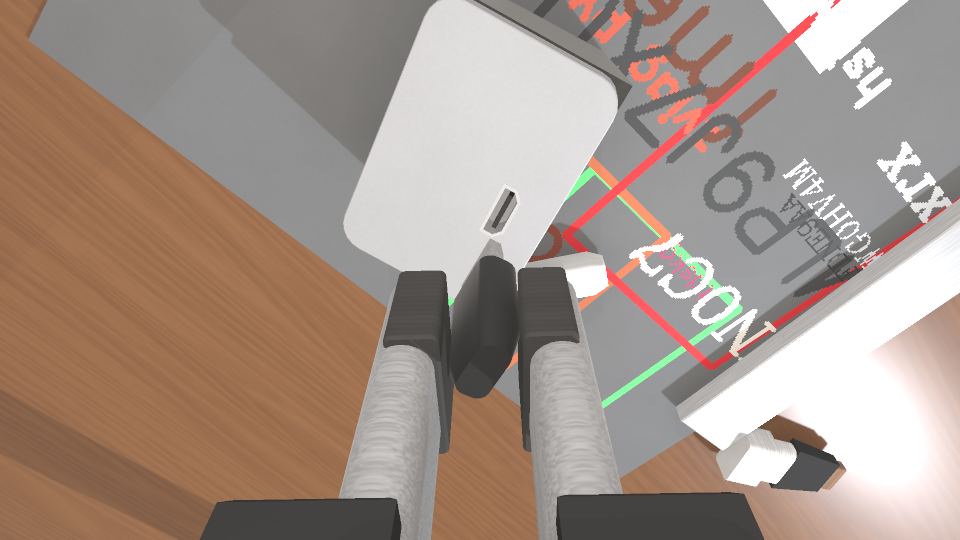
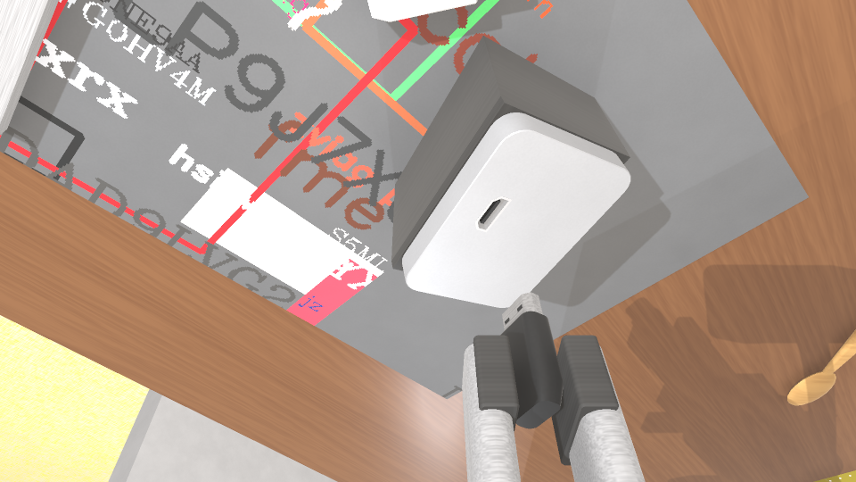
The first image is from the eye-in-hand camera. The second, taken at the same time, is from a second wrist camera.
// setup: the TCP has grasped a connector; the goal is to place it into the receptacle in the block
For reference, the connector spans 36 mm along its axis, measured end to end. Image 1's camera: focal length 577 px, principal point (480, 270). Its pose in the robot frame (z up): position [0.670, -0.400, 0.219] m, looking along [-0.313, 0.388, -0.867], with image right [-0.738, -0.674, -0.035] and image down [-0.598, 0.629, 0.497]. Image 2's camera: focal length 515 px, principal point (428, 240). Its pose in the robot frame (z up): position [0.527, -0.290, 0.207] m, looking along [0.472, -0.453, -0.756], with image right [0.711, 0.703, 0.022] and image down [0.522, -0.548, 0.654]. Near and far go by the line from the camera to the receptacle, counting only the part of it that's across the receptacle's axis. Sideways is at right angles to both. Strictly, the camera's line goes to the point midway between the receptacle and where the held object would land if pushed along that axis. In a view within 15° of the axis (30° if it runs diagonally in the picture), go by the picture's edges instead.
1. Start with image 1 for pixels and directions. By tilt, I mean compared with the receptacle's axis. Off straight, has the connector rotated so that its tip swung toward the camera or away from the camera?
Toward the camera
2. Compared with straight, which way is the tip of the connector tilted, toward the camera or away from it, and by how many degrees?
Toward the camera, 2°
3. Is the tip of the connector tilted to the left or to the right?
The tip is tilted to the left.
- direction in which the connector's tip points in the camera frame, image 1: [0.01, -0.52, 0.85]
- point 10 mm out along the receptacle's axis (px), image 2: (498, 233)
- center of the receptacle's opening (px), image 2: (491, 213)
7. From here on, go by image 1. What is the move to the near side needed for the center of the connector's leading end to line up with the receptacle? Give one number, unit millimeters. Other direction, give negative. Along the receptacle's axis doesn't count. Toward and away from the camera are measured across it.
-2.1
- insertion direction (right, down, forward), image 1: [0.19, -0.42, 0.89]
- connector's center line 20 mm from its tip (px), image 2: (527, 361)
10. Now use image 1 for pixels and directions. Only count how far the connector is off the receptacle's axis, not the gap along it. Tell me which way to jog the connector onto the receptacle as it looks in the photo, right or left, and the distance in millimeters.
Left, 1.6 millimeters
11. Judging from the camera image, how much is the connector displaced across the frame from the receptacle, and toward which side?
1.6 mm toward the right
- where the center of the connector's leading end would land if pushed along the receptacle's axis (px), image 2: (484, 217)
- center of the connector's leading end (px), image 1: (484, 266)
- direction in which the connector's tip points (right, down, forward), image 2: [0.00, -0.63, 0.77]
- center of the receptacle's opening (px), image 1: (501, 213)
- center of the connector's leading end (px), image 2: (517, 306)
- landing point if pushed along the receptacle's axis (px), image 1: (509, 209)
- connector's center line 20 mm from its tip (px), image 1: (483, 318)
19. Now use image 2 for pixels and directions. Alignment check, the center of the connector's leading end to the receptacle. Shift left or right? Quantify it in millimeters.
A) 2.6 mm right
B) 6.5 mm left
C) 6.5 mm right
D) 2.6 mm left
A
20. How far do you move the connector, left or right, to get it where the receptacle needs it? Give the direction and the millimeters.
2.6 mm right
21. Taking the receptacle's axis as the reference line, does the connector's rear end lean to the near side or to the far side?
near side
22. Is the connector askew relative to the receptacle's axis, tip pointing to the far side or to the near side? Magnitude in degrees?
10° to the far side
